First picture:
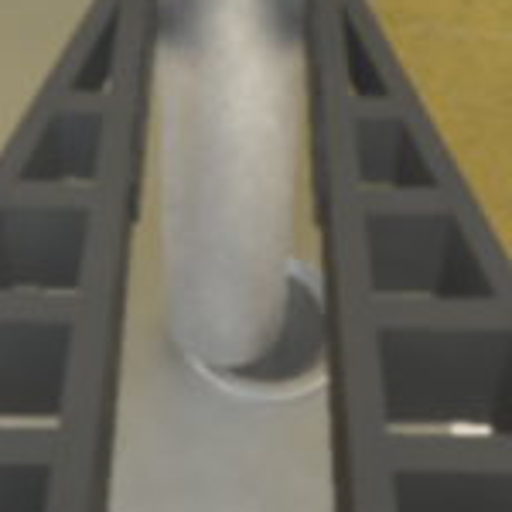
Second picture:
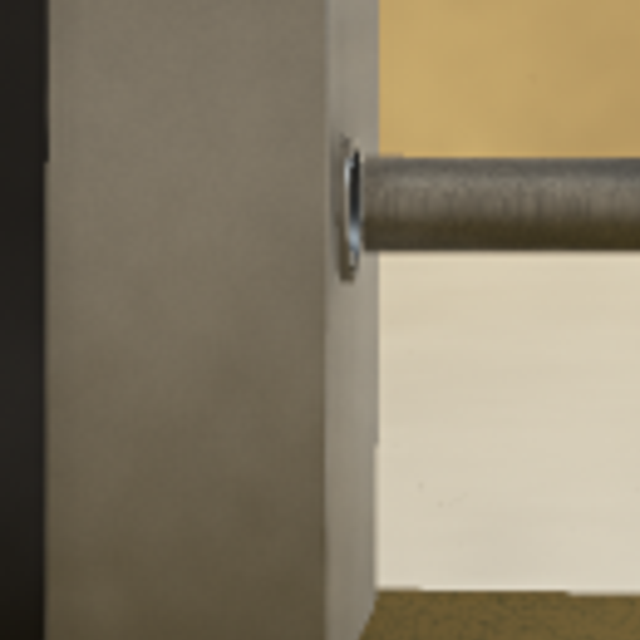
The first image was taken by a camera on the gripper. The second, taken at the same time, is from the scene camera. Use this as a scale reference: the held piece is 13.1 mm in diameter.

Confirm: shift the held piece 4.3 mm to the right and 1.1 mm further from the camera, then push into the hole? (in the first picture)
Not yet. Tilt the held piece's rear end 4 degrees to the right, pivoting on its tip. Then make that move, and push it straight in.
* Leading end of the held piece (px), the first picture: [225, 311]
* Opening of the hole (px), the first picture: [264, 313]
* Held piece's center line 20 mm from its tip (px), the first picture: [227, 191]
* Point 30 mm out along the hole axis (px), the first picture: [298, 128]
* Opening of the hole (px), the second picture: [355, 209]
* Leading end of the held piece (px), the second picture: [363, 204]
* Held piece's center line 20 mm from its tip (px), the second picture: [512, 204]
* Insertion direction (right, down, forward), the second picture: [-1.00, -0.01, -0.05]
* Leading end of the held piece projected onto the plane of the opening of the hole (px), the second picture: [358, 204]
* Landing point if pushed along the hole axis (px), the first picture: [224, 315]
